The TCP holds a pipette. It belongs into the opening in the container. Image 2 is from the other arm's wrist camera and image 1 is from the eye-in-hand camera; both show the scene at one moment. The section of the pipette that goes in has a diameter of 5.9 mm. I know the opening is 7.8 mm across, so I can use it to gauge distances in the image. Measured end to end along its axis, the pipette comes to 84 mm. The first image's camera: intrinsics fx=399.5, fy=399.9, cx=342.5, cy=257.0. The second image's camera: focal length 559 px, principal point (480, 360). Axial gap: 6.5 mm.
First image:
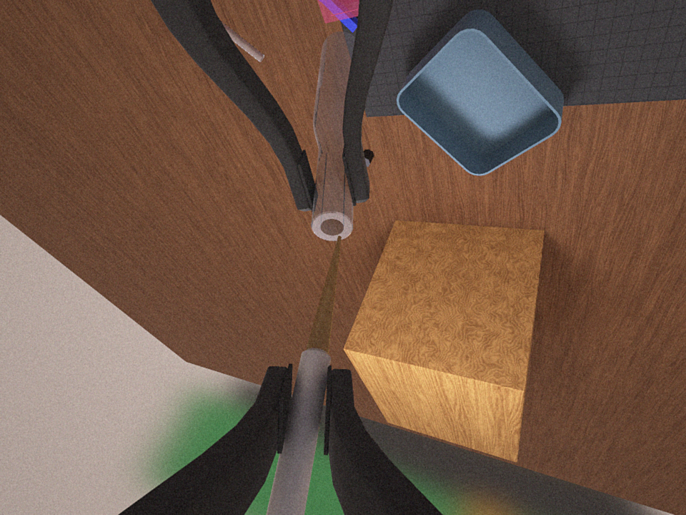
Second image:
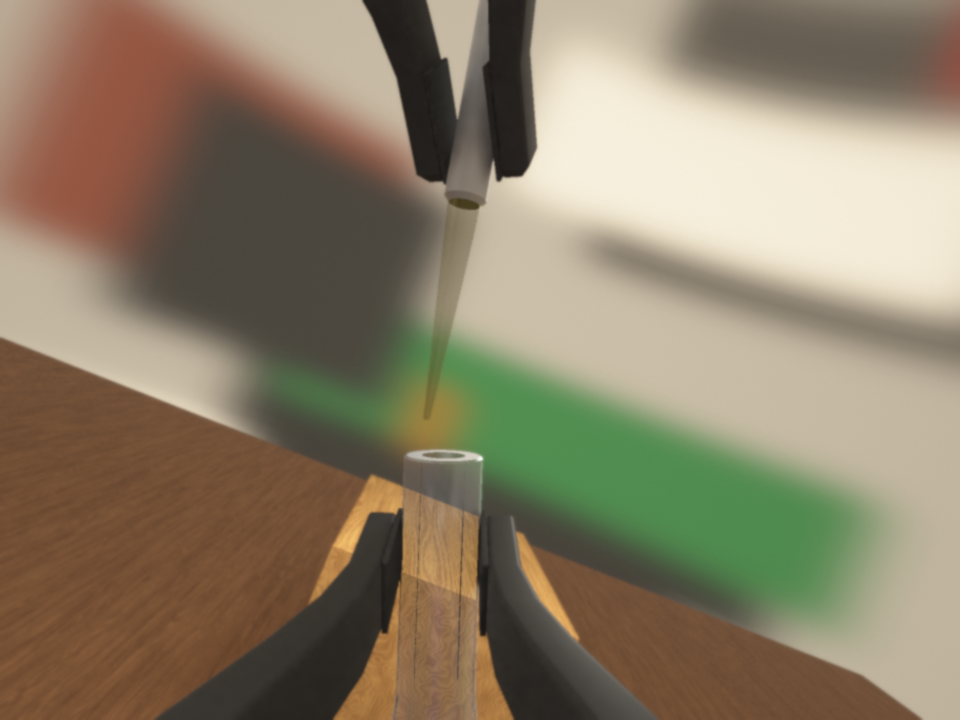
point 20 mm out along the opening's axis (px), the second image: (447, 342)
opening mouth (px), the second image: (443, 455)
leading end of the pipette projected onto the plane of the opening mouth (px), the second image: (425, 456)
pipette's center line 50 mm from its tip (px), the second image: (474, 144)

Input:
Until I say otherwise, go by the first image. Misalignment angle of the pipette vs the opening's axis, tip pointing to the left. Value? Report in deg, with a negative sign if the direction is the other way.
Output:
-7.0
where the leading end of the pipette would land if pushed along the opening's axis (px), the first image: (340, 222)

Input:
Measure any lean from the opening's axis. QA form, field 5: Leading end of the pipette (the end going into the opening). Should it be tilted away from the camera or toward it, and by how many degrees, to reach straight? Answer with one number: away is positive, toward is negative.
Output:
4.1°

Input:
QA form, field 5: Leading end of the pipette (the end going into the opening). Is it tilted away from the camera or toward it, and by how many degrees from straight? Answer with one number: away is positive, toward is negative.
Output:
-4.1°
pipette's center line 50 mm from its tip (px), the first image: (308, 395)
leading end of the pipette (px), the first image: (339, 236)

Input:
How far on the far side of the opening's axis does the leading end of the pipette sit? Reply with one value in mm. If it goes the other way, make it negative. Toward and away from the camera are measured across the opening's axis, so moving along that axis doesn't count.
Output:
-2
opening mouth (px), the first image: (332, 227)
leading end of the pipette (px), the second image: (426, 419)
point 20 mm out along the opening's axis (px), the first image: (329, 275)

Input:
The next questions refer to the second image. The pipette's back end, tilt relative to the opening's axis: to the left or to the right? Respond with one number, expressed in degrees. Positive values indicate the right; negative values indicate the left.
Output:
8.0

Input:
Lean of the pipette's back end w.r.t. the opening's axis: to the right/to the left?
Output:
right

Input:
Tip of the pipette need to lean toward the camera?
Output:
No

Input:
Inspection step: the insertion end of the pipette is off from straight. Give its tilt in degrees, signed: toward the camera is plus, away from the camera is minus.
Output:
1.7°
